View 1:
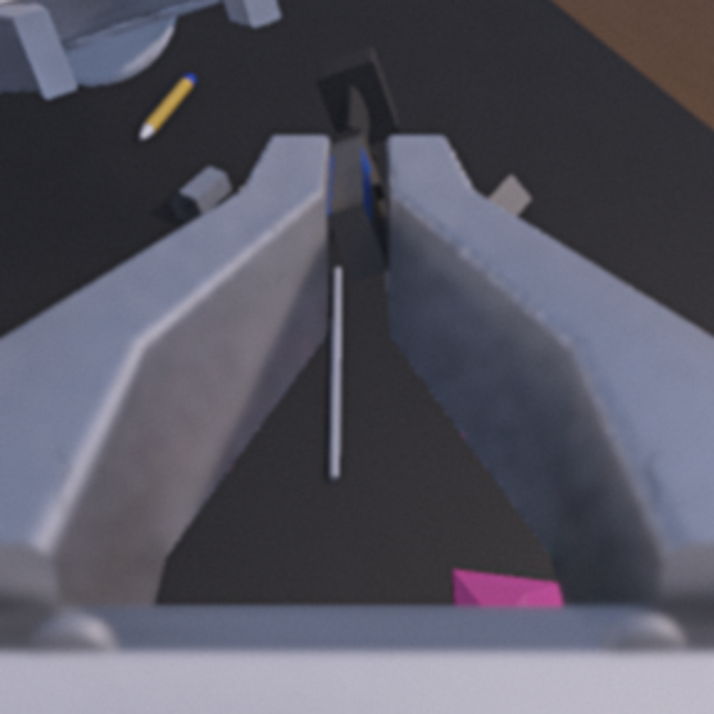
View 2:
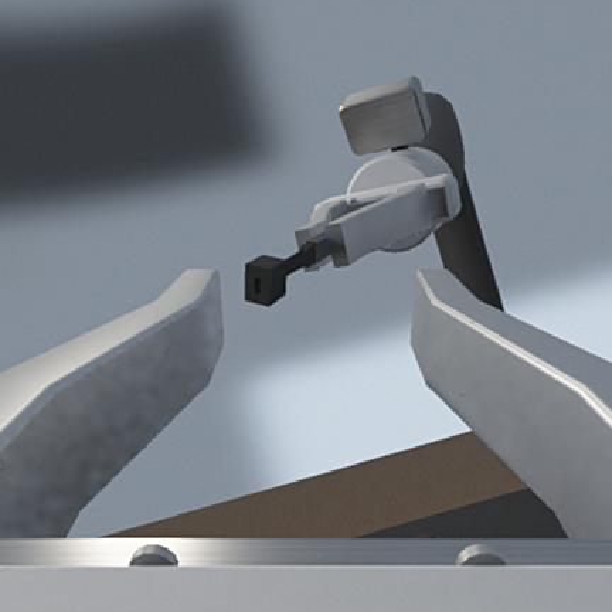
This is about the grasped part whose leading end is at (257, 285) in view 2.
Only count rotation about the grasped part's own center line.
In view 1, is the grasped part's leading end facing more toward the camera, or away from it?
away
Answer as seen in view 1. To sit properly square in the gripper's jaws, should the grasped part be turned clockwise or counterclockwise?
clockwise
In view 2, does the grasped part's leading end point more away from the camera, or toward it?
toward
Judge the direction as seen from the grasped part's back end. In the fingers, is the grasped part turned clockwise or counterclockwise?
counterclockwise
